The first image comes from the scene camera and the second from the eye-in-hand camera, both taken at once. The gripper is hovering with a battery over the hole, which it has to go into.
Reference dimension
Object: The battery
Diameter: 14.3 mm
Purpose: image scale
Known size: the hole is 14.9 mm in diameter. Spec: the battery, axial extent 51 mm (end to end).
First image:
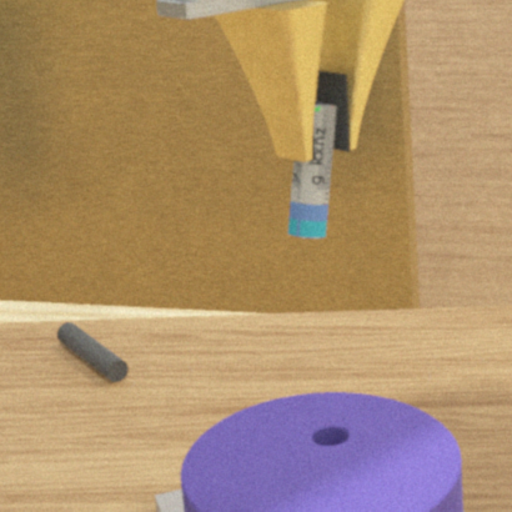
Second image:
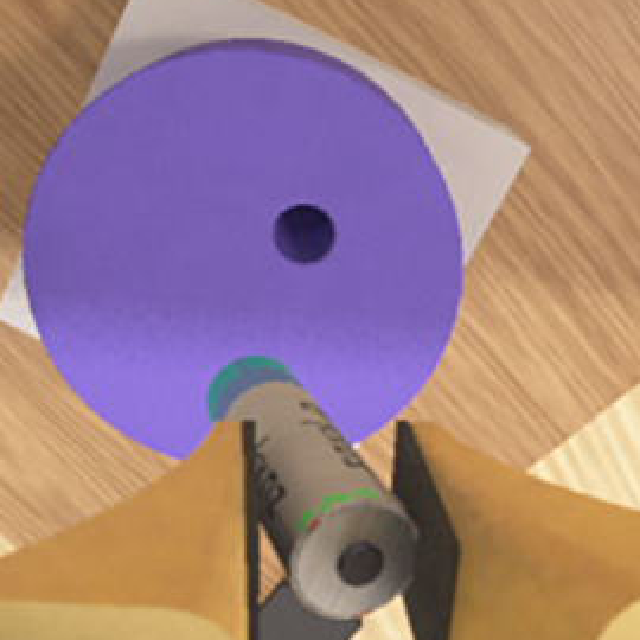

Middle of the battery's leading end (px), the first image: [306, 235]
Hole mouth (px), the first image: [330, 435]
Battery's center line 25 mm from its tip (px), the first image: [312, 170]
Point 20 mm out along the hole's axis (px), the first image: [326, 390]
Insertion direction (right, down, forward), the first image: [0.07, 0.94, 0.33]
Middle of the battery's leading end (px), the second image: [252, 399]
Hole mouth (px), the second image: [303, 234]
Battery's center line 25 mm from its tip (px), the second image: [295, 466]
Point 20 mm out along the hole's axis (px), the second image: [300, 260]
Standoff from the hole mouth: 88.5 mm
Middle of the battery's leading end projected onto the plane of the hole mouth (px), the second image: [282, 236]
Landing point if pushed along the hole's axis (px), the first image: [322, 440]
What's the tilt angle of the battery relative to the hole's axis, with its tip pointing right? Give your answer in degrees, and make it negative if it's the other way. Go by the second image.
-16
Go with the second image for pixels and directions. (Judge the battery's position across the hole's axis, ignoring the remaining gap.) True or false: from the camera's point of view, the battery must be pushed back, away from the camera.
False
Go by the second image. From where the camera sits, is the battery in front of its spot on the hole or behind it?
behind
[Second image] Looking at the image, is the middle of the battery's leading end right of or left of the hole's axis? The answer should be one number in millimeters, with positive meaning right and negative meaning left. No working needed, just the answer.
-4.8
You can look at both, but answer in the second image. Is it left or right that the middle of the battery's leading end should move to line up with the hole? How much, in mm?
4.8 mm right
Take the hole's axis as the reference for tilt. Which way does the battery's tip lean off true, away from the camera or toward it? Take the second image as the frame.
Away
